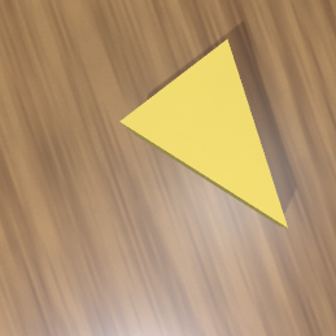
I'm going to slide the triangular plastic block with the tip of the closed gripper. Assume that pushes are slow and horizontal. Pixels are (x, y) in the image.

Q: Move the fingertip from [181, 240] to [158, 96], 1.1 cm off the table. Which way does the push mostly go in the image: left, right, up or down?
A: up

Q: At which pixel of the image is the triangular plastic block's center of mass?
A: [212, 136]

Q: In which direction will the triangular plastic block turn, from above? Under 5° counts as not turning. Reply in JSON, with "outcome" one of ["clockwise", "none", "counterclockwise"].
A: {"outcome": "clockwise"}
